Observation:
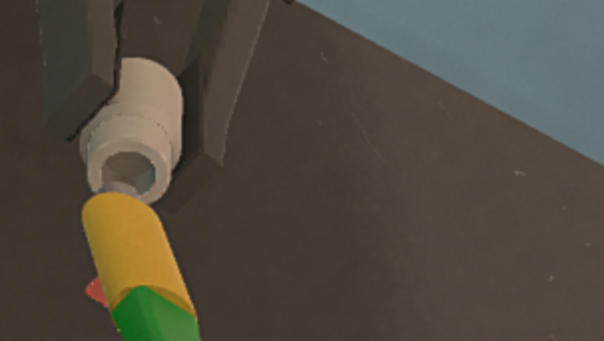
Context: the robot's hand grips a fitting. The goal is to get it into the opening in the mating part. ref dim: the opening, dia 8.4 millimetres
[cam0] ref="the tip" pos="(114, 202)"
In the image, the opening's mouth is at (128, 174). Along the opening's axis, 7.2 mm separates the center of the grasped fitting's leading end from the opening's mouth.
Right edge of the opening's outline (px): (155, 177)
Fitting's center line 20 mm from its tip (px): (141, 280)
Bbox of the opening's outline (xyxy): [100, 151, 155, 197]
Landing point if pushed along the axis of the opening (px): (117, 175)
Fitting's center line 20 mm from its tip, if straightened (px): (107, 284)

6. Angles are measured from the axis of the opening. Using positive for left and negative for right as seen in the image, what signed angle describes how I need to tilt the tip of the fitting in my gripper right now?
-13°

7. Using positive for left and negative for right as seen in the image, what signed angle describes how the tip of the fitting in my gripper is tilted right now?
13°

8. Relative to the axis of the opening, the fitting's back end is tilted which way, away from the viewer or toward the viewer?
Toward

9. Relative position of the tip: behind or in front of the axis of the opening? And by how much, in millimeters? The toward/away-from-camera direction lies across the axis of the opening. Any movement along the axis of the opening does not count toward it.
Behind, 0.2 mm
